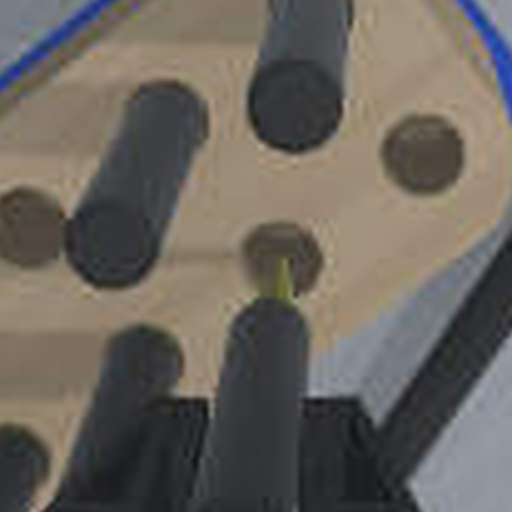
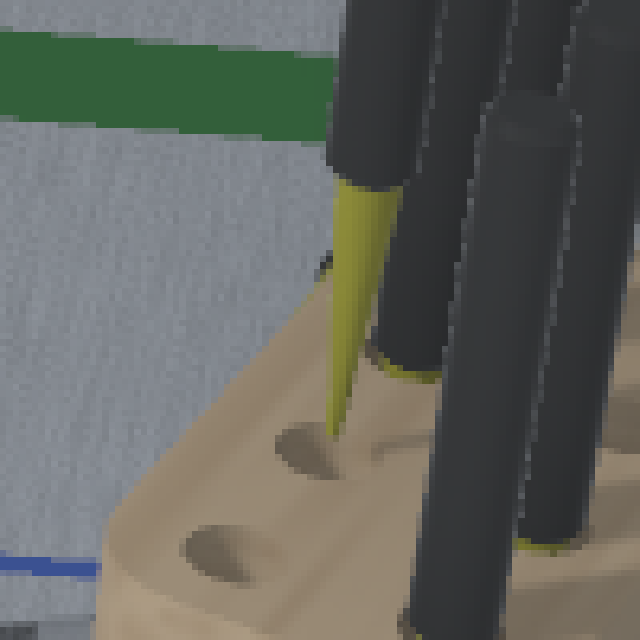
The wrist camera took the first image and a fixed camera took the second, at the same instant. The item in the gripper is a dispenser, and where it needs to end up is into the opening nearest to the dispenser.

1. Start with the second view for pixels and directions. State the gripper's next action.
It's lined up and straight, so push it straight in.

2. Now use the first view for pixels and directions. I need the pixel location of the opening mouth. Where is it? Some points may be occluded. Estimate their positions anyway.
(280, 260)

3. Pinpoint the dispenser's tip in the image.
(281, 260)

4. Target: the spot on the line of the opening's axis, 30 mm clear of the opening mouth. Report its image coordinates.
(267, 349)

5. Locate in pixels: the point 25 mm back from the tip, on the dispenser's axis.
(270, 333)

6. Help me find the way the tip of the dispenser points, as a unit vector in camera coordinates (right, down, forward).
[-0.02, -0.36, 0.93]

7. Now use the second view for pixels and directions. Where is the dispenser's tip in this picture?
(333, 435)

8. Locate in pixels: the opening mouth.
(328, 452)

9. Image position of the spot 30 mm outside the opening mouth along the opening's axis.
(372, 143)

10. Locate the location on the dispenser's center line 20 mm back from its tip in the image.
(362, 230)

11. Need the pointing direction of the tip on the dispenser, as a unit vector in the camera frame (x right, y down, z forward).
[-0.17, 0.73, 0.67]

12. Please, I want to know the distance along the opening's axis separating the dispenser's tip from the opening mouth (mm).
2.2

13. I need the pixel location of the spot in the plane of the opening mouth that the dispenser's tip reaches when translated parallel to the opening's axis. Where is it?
(330, 456)

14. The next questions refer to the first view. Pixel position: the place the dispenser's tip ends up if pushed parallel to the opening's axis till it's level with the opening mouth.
(282, 254)

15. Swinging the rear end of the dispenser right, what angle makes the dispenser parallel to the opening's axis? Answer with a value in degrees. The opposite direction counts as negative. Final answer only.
0
